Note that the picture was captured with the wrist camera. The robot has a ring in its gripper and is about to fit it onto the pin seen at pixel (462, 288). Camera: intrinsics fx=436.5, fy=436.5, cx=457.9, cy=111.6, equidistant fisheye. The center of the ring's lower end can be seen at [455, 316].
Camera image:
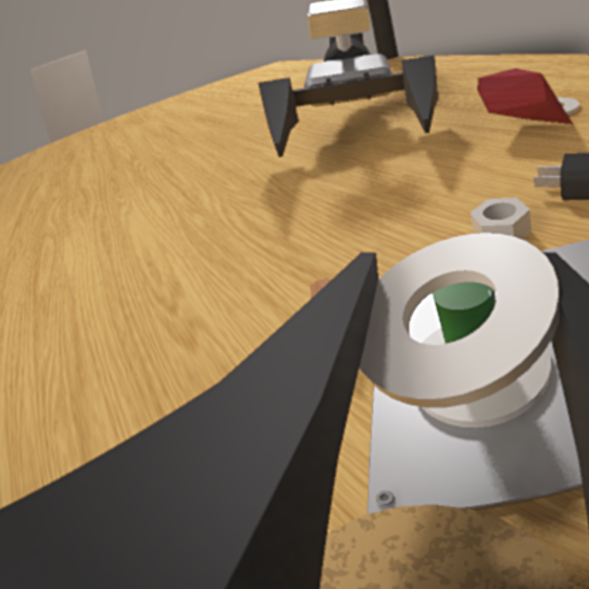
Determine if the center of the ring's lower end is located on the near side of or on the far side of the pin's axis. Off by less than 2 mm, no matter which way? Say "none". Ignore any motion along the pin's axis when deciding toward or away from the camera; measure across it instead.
near side

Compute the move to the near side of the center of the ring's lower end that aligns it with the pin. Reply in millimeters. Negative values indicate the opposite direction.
-25.3

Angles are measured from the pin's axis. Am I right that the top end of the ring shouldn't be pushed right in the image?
No

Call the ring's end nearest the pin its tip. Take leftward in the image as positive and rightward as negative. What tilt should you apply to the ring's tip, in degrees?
11°

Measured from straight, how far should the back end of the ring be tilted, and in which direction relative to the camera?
3°, away from the camera

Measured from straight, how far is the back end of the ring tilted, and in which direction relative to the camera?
3°, toward the camera
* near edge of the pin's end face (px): [467, 308]
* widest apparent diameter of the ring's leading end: 212 px
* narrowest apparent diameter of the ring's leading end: 149 px
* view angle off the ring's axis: 45°
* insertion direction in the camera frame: [0.16, 0.94, 0.29]
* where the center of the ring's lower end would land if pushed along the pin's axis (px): [464, 353]
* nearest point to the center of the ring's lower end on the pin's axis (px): [455, 252]
